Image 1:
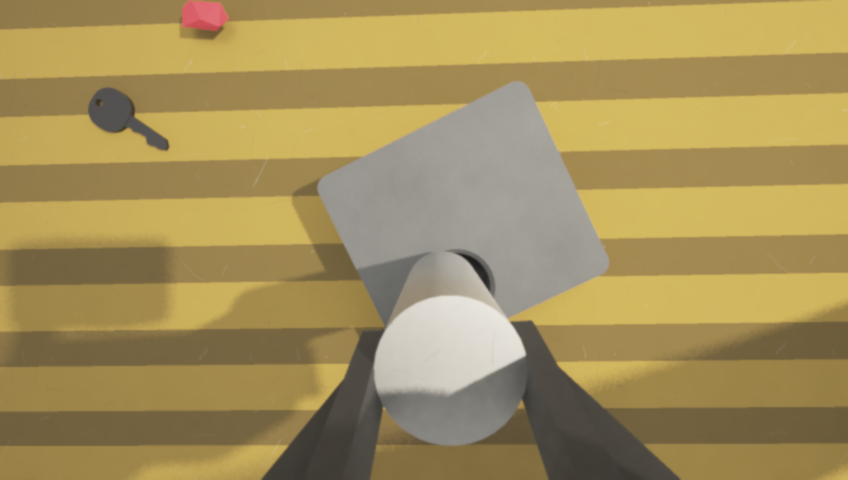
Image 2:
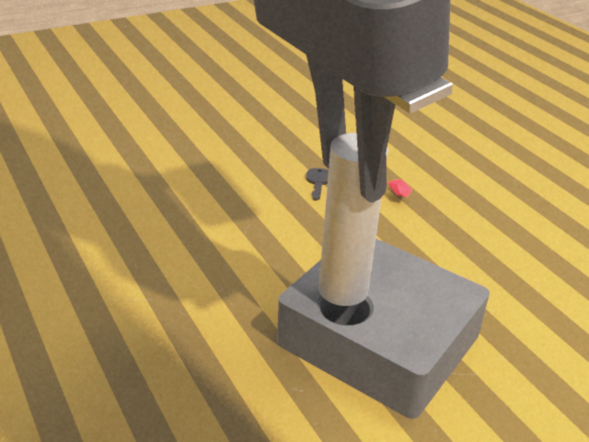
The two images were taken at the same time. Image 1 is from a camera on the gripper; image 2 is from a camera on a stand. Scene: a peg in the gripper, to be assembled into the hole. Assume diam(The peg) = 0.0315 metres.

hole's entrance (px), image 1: (456, 287)
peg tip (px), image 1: (442, 286)
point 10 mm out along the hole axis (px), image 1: (457, 291)
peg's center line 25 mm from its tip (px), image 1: (443, 297)
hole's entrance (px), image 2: (345, 305)
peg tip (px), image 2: (343, 288)
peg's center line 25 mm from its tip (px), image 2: (346, 257)
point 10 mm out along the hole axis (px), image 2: (346, 293)
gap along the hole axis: 8 mm
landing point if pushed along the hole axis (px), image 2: (342, 298)
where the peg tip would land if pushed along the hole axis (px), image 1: (442, 283)
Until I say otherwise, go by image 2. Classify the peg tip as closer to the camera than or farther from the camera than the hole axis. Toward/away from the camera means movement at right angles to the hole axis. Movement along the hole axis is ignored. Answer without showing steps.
farther
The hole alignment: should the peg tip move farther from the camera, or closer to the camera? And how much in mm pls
6 mm closer
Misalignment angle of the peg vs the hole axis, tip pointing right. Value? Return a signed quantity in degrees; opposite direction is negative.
0
